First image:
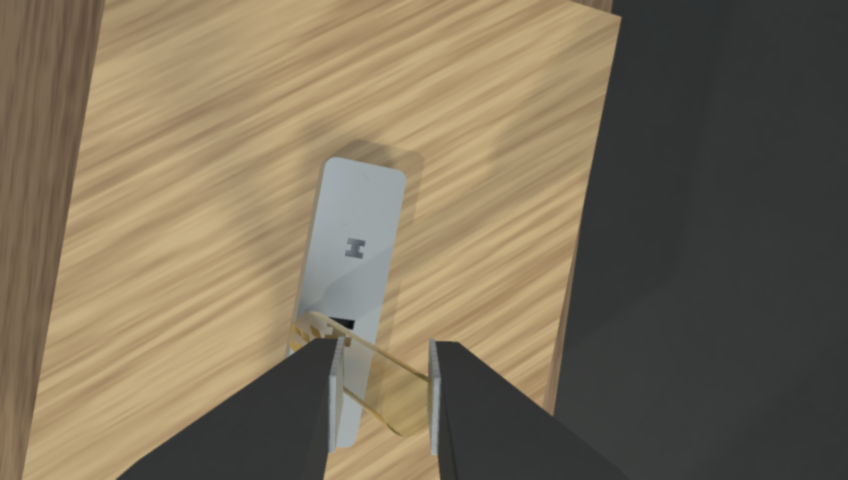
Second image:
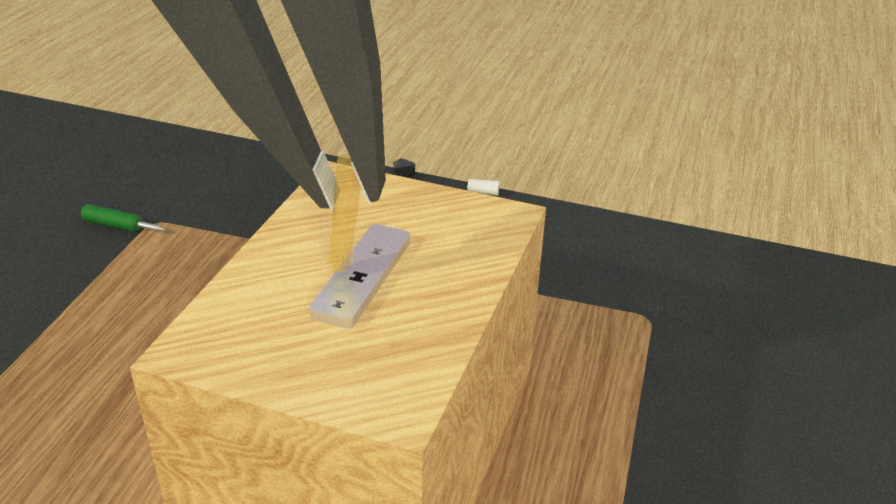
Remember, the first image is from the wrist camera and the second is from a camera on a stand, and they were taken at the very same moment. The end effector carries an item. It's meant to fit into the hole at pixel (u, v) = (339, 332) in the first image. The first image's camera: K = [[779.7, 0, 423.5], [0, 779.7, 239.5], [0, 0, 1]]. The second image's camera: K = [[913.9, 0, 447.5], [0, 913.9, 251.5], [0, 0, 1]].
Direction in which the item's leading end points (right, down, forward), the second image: [-0.15, 0.78, 0.61]
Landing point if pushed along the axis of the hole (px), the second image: (339, 272)
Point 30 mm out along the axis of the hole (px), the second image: (355, 226)
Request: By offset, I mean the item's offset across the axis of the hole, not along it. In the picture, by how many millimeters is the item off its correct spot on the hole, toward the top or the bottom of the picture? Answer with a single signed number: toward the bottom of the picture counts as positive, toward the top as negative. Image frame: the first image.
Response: -1.6 mm
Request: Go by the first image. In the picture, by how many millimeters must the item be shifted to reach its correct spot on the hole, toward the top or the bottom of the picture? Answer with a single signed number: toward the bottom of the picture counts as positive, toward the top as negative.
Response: +1.6 mm
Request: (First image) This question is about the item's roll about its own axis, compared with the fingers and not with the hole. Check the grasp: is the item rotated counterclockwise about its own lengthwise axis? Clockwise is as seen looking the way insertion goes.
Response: Yes
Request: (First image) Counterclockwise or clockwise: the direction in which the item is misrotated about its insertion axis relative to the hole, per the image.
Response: counterclockwise
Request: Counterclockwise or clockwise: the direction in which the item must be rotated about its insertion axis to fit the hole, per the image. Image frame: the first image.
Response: clockwise
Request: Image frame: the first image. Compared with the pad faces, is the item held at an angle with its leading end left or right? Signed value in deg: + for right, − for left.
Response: -25
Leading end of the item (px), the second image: (339, 268)
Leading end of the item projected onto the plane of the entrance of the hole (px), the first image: (303, 328)
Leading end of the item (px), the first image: (305, 331)
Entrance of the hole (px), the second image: (358, 276)
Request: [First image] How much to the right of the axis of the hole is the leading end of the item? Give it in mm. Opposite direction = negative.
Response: -9.5
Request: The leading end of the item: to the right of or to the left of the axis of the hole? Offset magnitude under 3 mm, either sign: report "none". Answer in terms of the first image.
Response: Left
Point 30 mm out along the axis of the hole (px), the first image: (369, 360)
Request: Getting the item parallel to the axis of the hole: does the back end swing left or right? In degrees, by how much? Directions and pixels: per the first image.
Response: Left, 8°
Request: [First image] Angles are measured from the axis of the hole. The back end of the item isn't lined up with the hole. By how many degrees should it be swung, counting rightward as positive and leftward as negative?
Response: -8°
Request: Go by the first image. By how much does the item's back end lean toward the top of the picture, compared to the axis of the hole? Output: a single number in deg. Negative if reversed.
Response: -1
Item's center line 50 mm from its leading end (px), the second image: (348, 183)
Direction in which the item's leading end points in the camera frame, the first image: [-0.45, -0.11, 0.89]
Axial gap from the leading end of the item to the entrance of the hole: 2.8 mm
